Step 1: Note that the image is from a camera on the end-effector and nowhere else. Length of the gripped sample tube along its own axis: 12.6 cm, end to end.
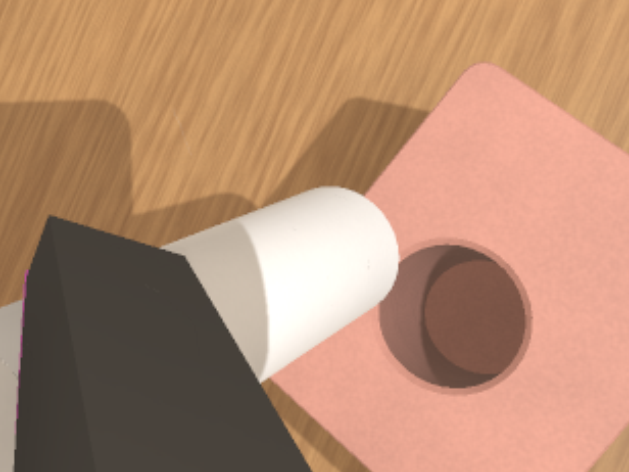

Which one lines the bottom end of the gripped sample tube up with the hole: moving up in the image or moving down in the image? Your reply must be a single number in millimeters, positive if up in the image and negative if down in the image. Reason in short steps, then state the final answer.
Tip at (337, 249), hole at (449, 315)
Gap along the axis ≈ 9.8 mm
Pushed straight in, it lands at (349, 252)
Its miss has a component of 63.9 px up in the image
Scale that way ≈ 6.2 px/mm
Offset = 63.9 / 6.2 = 10.3 mm
Final answer: -10.3
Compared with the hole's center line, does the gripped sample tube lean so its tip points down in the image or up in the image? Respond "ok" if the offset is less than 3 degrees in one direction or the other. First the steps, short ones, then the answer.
Tip at (337, 249)
30 mm back along its center line: (256, 291)
If it were straight, that would be at (292, 237)
The difference has a component of 52.6 px down in the image
At about 7.34 px/mm, that's 52.6 / 7.34 = 7.2 mm
Its back end leans asin(7.2 / 30) = 14° that way, so its tip points up in the image
Final answer: up
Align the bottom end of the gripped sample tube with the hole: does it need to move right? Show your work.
Tip at (337, 249), hole at (449, 315)
Gap along the axis ≈ 9.8 mm
Pushed straight in, it lands at (349, 252)
Its miss has a component of 95.9 px left
Scale that way ≈ 6.25 px/mm
Offset = 95.9 / 6.25 = 15.3 mm
Final answer: yes
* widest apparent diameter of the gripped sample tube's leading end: 120 px
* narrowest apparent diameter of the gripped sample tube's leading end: 105 px
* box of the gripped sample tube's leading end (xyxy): [283, 192, 394, 307]
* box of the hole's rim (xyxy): [377, 244, 525, 388]
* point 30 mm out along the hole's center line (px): (423, 314)
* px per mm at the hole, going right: 6.5
